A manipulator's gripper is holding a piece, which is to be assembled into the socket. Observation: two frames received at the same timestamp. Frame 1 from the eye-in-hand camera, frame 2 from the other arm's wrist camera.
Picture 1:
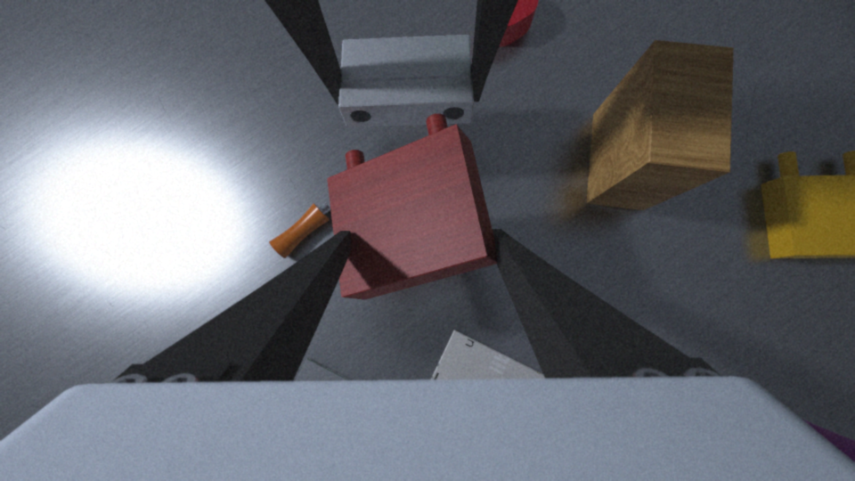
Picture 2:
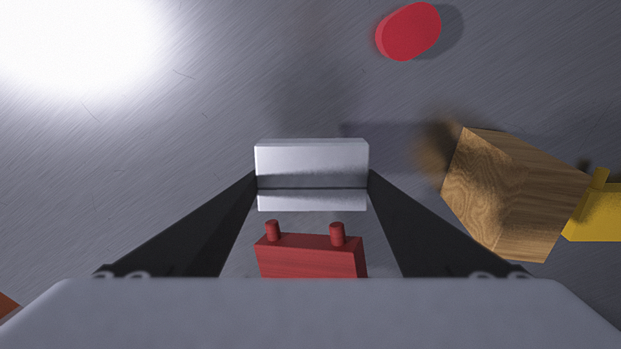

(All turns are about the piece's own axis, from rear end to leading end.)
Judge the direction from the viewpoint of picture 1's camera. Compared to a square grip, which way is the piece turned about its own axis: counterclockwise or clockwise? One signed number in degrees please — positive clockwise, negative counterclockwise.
-26
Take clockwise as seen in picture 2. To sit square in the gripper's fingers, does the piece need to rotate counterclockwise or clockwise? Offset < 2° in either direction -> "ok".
Counterclockwise
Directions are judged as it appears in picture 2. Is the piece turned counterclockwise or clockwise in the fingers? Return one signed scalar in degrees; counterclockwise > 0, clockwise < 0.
-26
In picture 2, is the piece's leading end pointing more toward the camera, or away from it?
Toward
